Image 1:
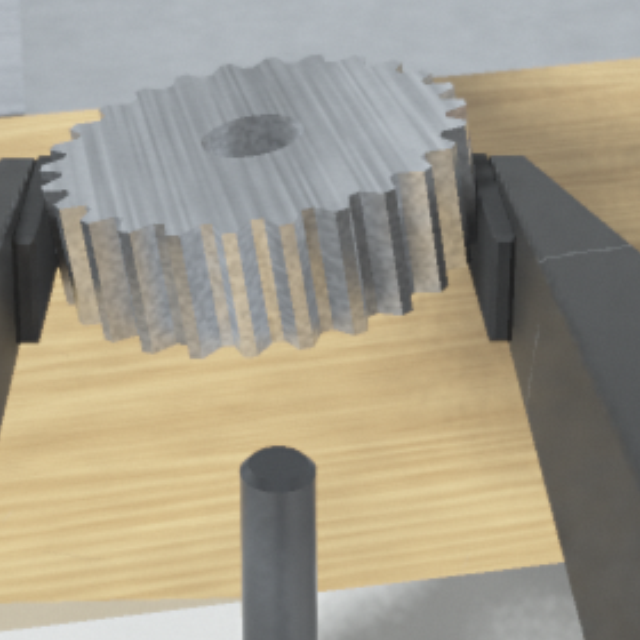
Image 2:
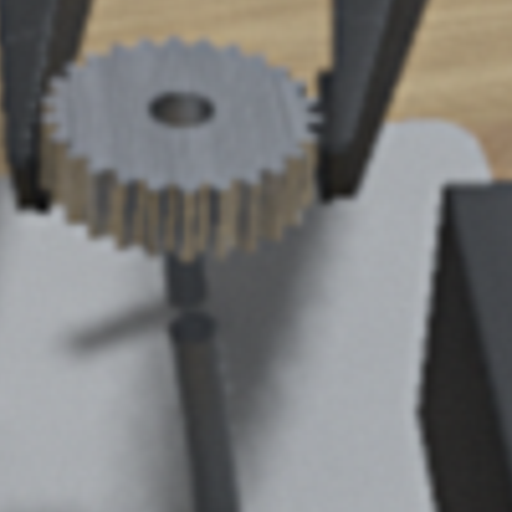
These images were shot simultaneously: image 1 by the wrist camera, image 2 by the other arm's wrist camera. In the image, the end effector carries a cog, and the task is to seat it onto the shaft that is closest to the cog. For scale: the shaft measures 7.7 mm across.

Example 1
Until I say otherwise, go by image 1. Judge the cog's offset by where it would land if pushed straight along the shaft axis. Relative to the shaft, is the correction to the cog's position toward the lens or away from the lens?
Away from the lens

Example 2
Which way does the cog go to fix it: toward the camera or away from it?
Away from the camera, 2.5 mm.

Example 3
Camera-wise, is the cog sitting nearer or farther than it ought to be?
nearer

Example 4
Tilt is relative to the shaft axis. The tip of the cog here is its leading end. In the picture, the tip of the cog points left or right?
right
